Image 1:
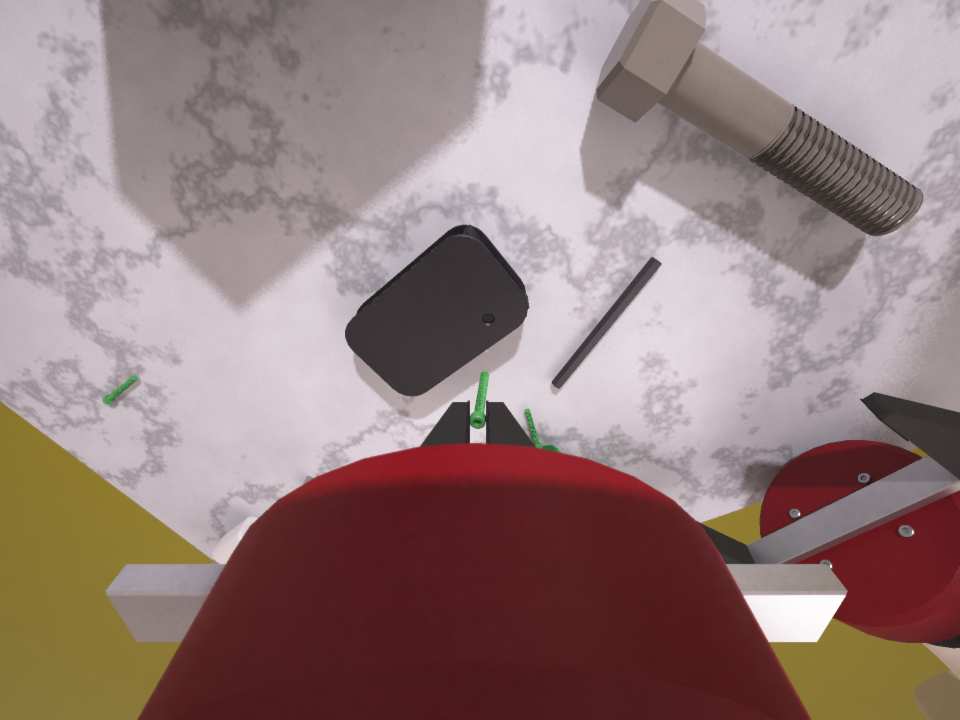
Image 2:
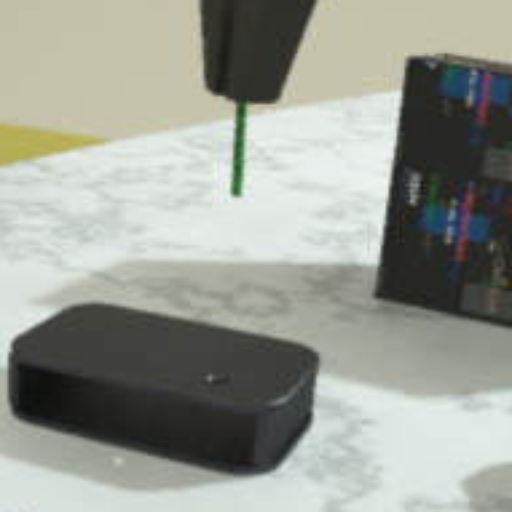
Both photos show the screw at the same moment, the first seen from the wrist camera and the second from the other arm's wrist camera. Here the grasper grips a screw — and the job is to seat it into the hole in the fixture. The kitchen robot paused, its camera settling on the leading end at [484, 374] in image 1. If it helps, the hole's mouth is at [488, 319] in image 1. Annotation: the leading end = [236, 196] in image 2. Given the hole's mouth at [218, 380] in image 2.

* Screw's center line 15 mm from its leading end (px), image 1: [480, 400]
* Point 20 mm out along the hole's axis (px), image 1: [487, 340]
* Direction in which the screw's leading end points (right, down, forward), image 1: [0.09, -0.50, 0.86]
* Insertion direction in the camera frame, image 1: [0.04, -0.49, 0.87]
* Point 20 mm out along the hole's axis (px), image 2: [224, 302]
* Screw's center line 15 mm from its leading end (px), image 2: [240, 131]
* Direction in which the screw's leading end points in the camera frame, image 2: [-0.08, 0.93, 0.36]
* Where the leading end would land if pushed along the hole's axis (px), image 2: [219, 379]
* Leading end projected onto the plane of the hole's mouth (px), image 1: [488, 318]
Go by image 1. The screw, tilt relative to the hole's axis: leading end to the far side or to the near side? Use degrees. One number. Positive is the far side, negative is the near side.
-1
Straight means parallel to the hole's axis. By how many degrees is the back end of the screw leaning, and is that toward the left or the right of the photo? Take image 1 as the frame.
3°, toward the left.
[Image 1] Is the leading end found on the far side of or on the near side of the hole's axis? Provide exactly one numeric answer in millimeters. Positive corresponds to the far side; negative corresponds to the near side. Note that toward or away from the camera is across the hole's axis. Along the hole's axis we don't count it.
0
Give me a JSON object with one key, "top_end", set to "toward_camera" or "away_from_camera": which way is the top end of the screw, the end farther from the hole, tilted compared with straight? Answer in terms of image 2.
{"top_end": "away_from_camera"}
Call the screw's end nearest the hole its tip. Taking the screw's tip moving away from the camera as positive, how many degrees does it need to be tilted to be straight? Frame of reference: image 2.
2°
